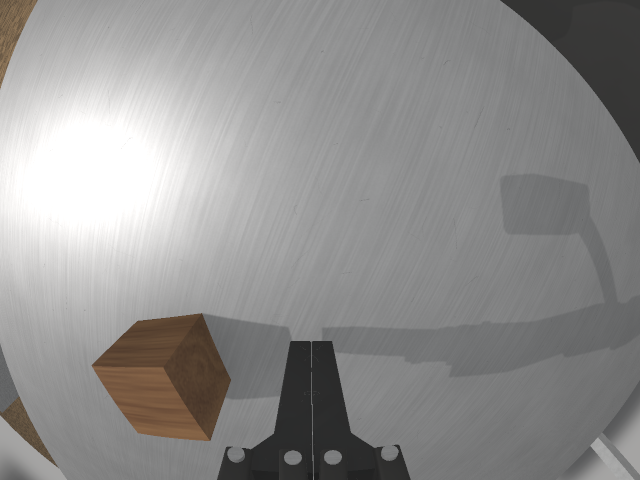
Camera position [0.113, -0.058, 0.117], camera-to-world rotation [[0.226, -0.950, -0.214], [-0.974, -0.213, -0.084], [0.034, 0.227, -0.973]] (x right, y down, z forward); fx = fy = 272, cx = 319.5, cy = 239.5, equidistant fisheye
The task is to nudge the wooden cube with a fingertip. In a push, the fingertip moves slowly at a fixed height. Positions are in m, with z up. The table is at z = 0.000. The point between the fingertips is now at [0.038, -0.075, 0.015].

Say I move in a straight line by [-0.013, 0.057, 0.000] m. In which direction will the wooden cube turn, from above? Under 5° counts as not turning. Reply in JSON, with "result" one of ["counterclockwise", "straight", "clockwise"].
{"result": "counterclockwise"}

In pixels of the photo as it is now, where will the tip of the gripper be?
[190, 348]

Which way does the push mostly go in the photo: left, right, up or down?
left

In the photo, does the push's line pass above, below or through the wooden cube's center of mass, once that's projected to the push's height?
Above it
